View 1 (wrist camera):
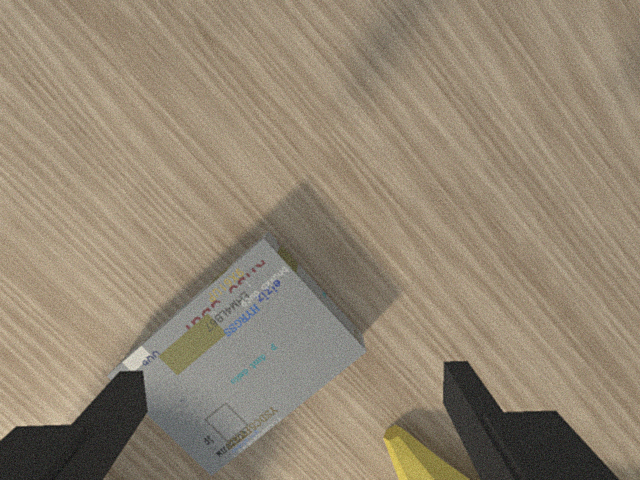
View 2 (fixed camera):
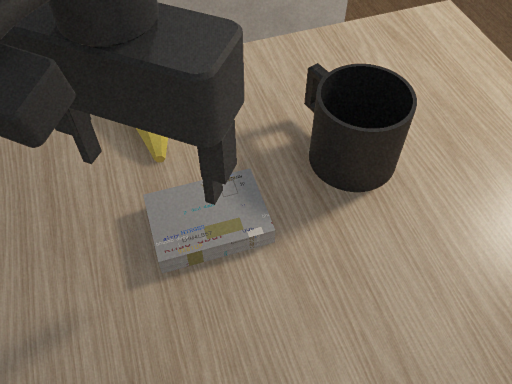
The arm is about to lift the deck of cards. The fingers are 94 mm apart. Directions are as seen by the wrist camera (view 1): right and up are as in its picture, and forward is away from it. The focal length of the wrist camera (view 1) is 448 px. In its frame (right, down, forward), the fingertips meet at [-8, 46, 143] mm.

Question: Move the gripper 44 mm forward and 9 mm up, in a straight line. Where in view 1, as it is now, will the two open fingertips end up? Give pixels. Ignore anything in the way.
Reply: [187, 332] and [412, 325]

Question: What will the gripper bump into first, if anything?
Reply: Nothing

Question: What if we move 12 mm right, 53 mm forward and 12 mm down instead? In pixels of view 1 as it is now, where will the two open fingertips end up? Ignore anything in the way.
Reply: [220, 377] and [436, 370]

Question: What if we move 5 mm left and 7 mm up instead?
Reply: [132, 367] and [426, 359]
